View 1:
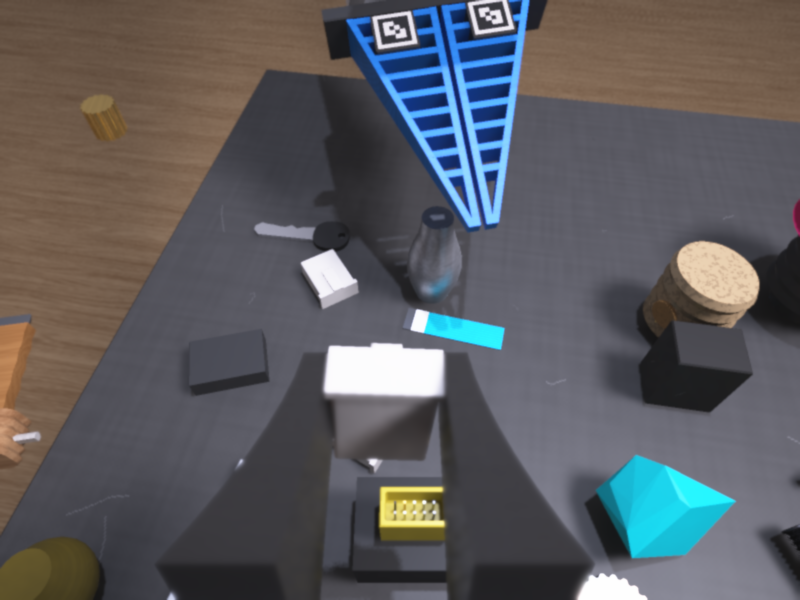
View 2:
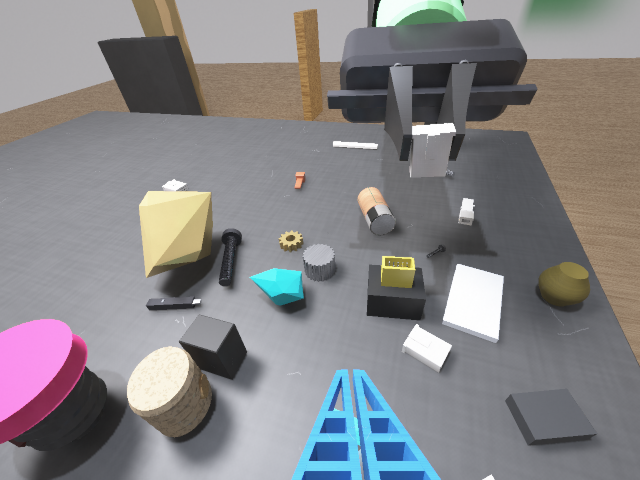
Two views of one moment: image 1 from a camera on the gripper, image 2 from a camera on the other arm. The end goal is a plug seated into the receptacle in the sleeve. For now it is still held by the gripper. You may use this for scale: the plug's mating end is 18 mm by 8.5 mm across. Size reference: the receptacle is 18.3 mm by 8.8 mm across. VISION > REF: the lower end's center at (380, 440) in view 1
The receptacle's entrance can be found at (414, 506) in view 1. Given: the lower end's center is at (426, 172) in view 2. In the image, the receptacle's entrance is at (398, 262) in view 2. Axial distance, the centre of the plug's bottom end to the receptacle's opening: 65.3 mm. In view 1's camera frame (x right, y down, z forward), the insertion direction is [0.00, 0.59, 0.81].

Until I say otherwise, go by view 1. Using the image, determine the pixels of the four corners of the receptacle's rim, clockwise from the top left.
(384, 491), (444, 491), (445, 521), (384, 521)
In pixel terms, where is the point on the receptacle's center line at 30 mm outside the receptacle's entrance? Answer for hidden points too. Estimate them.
(417, 474)
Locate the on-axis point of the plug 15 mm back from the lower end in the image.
(383, 401)
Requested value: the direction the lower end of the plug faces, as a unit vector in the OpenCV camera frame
[-0.06, 0.66, 0.75]
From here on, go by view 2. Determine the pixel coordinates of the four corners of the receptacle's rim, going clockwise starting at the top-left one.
(384, 257), (411, 258), (412, 268), (384, 266)
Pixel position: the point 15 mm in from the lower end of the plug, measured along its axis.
(430, 147)
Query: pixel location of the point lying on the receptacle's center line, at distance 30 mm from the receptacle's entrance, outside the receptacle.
(403, 228)
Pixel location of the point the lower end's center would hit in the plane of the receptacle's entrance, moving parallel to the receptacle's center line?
(410, 258)
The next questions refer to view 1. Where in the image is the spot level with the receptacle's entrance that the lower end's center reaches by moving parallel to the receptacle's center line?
(386, 522)
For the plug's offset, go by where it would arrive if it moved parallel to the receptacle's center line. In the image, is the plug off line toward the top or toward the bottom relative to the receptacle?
Toward the bottom
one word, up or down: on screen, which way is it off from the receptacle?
down
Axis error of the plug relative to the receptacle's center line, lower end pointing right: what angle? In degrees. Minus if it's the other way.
-4
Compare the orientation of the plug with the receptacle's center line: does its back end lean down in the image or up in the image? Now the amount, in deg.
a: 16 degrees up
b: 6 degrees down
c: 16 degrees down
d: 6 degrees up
d
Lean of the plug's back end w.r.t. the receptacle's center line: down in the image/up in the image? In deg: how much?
6 degrees up
